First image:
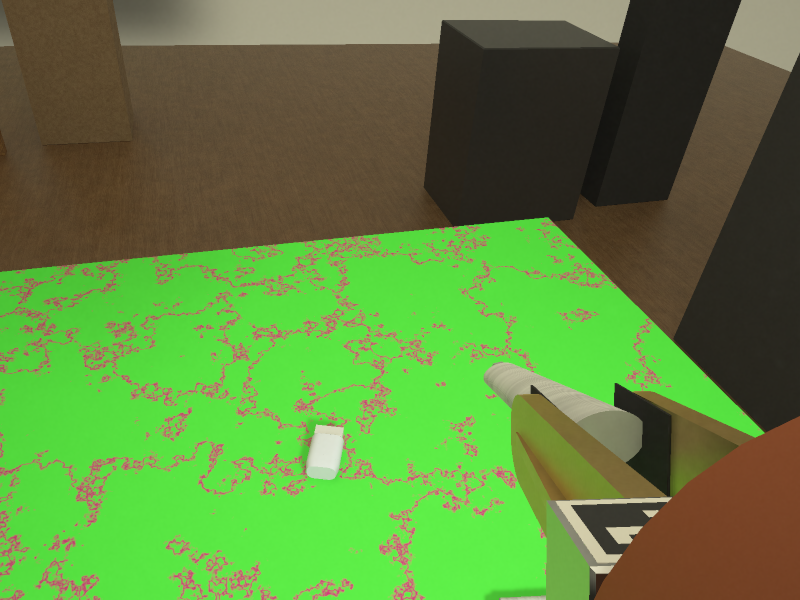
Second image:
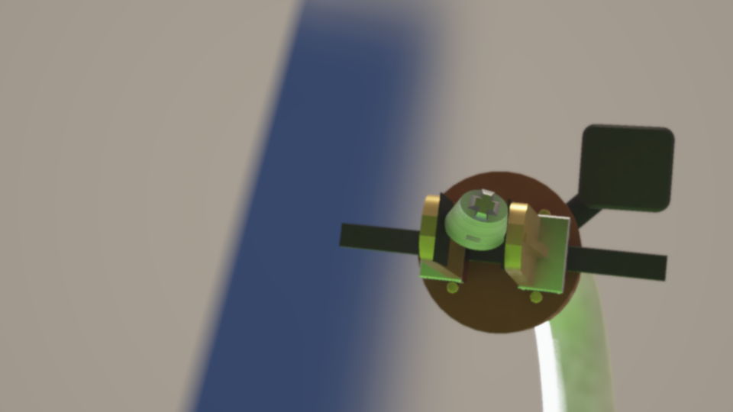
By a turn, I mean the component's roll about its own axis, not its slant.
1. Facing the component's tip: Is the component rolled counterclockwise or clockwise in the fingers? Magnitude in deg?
Clockwise, 9 deg
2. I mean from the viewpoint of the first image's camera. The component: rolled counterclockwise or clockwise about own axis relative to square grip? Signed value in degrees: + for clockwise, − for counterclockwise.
-9
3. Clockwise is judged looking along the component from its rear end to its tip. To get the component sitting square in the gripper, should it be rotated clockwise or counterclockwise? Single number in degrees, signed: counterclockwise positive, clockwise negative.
-9
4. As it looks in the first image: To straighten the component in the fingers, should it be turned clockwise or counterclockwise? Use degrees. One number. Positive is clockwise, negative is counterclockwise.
9
